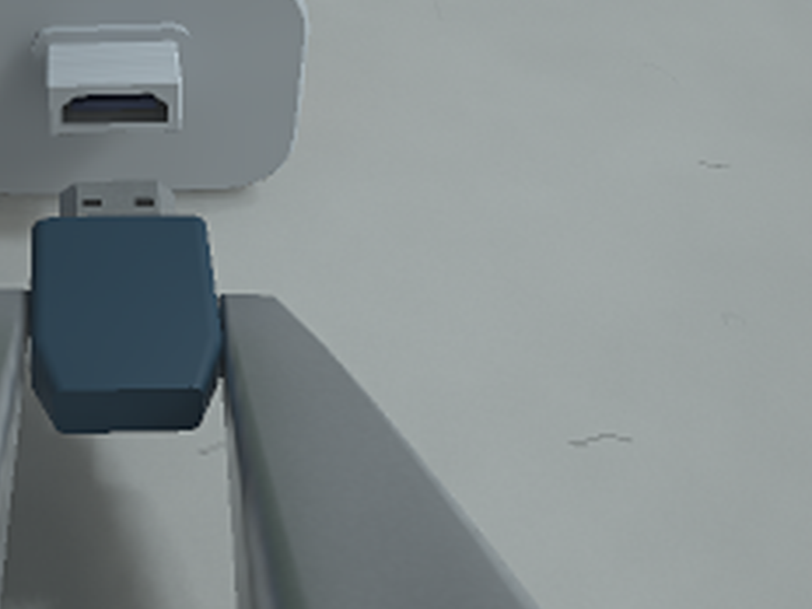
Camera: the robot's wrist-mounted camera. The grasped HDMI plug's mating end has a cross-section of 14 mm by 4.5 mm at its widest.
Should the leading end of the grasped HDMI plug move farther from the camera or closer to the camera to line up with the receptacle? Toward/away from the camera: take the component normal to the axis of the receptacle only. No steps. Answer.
closer

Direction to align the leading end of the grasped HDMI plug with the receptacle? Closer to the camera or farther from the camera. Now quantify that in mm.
1.2 mm closer

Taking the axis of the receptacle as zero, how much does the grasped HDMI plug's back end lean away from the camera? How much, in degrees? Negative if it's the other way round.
0

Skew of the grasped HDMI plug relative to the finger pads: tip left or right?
left

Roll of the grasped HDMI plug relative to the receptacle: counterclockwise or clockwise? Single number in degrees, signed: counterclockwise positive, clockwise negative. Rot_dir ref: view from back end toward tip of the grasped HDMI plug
-1

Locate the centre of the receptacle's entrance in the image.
(114, 108)

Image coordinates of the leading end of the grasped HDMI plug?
(116, 193)

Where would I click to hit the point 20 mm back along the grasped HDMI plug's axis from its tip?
(122, 311)

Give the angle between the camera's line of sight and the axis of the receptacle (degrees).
36

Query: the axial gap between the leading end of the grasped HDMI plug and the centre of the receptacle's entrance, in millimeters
16.2

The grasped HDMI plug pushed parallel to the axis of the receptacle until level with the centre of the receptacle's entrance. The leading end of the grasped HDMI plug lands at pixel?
(112, 116)
